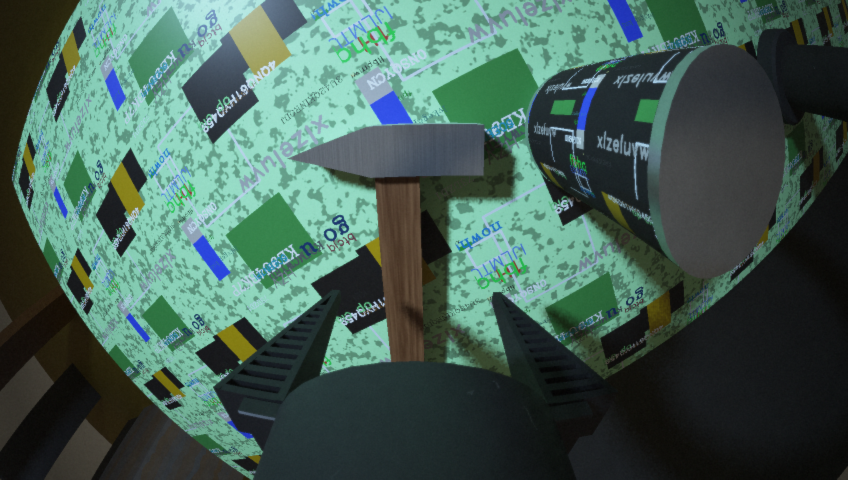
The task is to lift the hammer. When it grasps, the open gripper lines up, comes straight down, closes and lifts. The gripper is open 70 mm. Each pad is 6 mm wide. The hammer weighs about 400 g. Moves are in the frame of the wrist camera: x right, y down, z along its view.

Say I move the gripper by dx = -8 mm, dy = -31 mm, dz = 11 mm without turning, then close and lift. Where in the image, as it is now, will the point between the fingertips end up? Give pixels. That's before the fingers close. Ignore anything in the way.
[401, 230]

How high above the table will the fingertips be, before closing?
29 mm

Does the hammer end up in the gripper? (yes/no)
no
